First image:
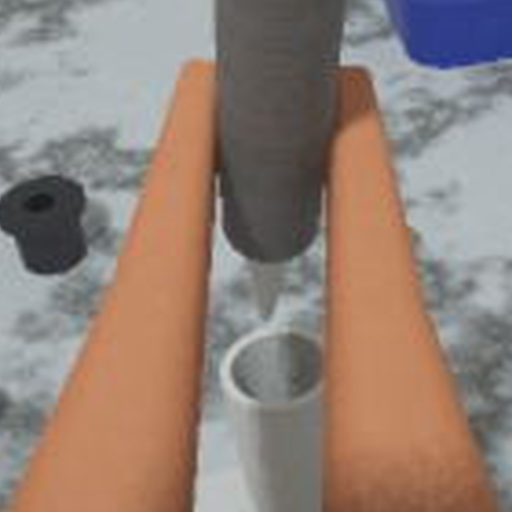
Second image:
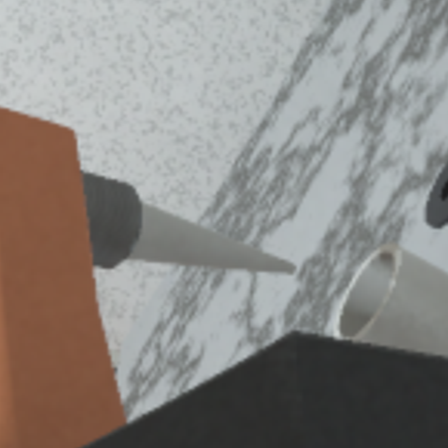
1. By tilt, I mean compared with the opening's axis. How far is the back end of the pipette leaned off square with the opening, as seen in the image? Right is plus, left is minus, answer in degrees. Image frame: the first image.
5°
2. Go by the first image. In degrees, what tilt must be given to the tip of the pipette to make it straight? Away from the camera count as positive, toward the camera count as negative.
-25°
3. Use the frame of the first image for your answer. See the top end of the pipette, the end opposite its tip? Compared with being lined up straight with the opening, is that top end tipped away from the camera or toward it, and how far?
Toward the camera, 25 degrees.
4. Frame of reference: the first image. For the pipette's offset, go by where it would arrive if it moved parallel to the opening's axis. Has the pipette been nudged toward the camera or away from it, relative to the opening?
Toward it
